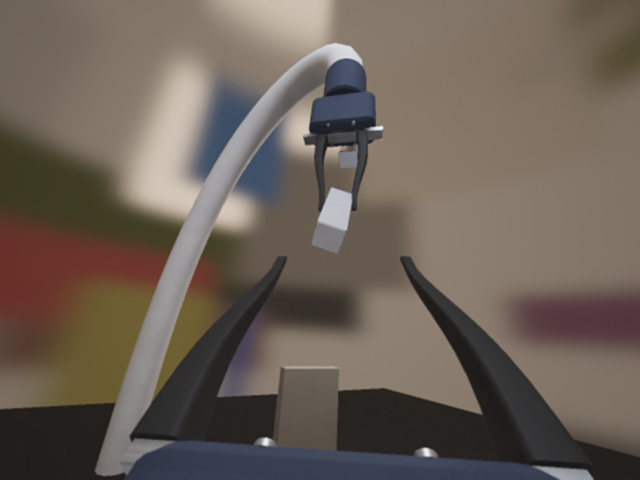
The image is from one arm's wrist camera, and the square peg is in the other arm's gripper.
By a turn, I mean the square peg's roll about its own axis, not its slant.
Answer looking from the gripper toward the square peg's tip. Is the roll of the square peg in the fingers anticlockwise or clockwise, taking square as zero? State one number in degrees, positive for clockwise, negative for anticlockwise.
-22
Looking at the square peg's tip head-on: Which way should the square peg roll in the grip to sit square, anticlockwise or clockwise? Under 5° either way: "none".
Anticlockwise
